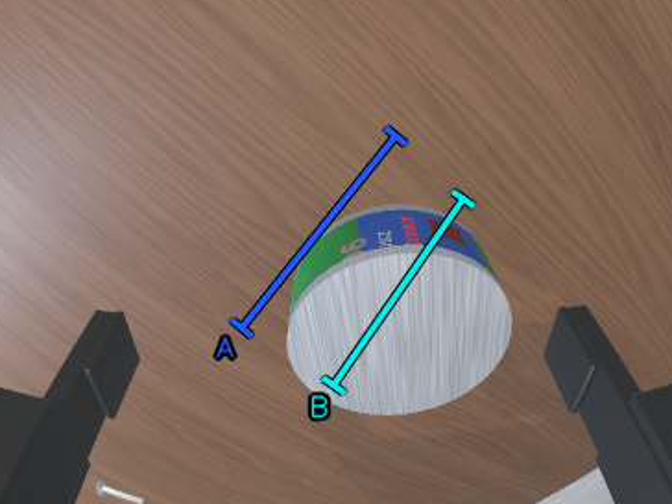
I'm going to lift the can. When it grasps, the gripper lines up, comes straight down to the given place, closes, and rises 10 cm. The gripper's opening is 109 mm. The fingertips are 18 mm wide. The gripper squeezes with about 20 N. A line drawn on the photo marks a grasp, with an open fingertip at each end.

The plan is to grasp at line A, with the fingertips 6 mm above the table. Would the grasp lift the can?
No.
